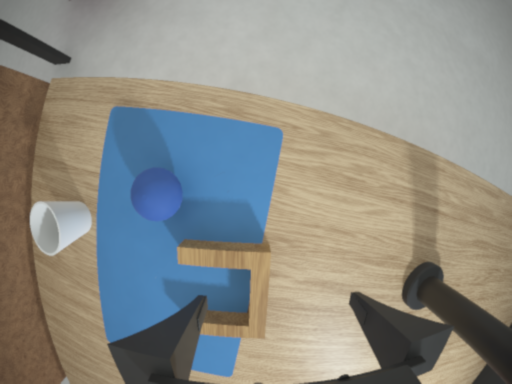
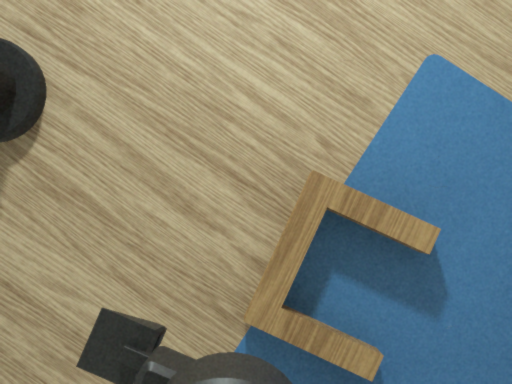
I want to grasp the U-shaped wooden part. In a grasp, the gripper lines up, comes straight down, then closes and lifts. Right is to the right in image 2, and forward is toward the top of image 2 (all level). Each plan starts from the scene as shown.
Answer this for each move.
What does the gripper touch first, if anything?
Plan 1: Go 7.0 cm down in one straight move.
Nothing
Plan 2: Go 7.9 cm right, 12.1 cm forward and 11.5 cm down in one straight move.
Nothing
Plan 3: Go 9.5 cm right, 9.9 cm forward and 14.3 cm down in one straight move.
The U-shaped wooden part
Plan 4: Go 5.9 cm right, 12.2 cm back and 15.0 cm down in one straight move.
The ball
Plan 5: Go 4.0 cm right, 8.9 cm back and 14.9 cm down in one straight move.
The ball
